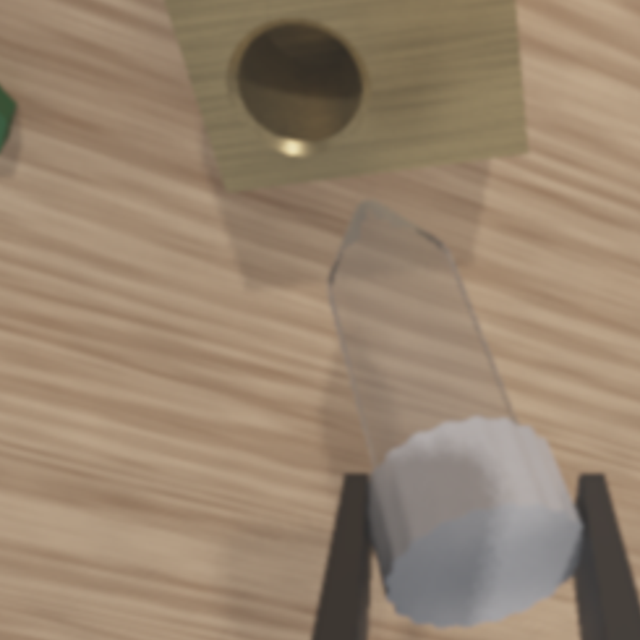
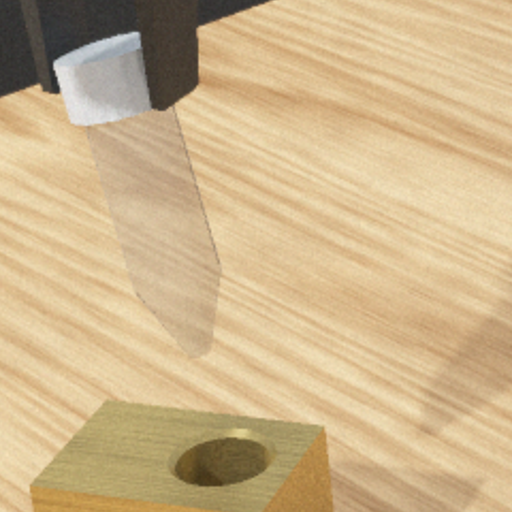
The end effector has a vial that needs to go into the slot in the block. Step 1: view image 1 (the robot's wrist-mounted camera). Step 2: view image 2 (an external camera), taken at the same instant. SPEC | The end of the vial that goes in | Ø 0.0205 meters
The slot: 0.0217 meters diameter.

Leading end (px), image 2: (200,353)
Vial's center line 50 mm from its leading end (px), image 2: (139,150)
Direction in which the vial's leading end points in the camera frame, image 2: [0.24, 0.94, 0.25]
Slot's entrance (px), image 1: (299,89)
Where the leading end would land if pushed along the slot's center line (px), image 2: (208,418)
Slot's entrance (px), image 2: (222,456)
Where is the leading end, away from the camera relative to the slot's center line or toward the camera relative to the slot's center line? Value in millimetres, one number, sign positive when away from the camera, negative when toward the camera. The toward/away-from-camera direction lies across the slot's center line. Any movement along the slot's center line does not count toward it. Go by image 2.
18
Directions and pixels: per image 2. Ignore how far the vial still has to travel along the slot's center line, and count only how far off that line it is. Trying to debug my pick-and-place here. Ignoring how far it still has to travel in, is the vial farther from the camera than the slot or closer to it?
Farther
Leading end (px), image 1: (368,212)
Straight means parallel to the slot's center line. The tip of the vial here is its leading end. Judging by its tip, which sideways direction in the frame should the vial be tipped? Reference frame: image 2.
Left
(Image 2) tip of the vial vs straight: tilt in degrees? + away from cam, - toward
-11°
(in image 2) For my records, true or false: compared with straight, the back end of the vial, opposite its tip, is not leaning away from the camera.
False
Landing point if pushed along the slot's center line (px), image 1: (373,158)
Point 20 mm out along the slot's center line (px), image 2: (212,380)
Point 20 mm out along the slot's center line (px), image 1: (287,149)
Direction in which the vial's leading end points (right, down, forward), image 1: [-0.23, -0.73, 0.64]
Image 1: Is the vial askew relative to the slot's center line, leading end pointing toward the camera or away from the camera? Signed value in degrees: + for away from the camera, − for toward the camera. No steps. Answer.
-1
